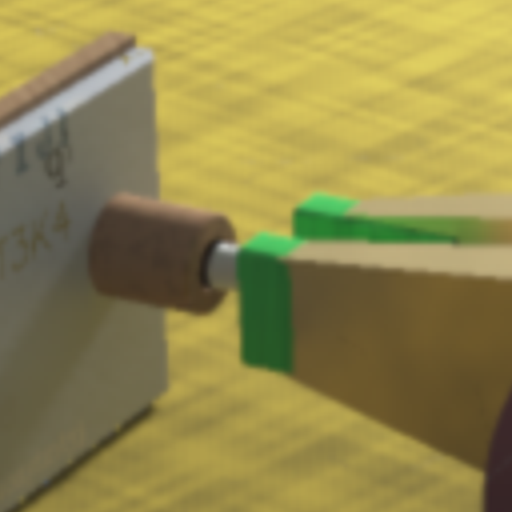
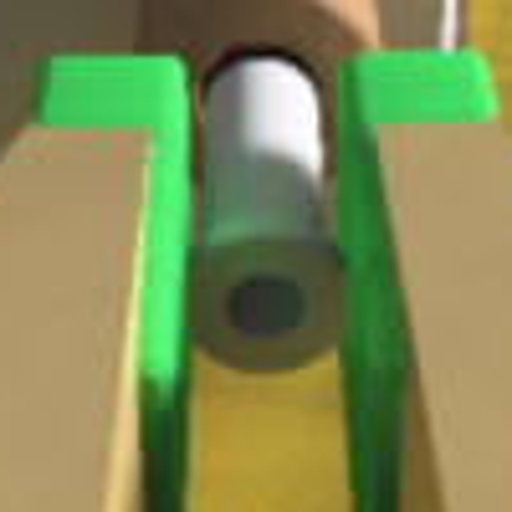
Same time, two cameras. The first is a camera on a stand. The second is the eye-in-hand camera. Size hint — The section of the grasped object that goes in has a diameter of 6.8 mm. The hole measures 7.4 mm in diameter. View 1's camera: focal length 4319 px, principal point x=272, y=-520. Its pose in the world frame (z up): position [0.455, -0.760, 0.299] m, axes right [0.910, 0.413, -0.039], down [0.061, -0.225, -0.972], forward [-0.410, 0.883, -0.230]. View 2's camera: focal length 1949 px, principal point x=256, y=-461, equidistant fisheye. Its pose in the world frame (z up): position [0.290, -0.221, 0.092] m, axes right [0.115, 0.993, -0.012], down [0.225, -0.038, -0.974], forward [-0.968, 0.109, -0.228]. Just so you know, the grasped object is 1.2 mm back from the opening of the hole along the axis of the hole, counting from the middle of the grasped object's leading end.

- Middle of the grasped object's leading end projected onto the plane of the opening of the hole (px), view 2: x=260, y=98
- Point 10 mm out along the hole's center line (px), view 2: x=260, y=183
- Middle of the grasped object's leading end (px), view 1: x=220, y=266
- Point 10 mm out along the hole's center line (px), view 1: x=269, y=276

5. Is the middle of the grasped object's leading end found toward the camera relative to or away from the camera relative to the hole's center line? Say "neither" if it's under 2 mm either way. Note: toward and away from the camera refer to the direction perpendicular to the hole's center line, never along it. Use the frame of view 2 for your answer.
neither
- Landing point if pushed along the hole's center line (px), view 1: x=213, y=264

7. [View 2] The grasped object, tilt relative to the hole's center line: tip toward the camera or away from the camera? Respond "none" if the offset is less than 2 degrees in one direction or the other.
none
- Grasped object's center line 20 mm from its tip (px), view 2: x=265, y=295

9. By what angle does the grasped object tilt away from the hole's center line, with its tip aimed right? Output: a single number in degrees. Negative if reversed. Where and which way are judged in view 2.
0

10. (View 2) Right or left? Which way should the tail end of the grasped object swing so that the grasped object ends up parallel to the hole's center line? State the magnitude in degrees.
0 degrees
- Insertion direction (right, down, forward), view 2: [-0.01, -0.23, 0.97]
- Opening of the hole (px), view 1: x=212, y=264
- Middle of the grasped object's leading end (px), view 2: x=260, y=108
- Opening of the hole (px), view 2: x=258, y=98
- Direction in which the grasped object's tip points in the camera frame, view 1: [-0.86, -0.08, 0.50]
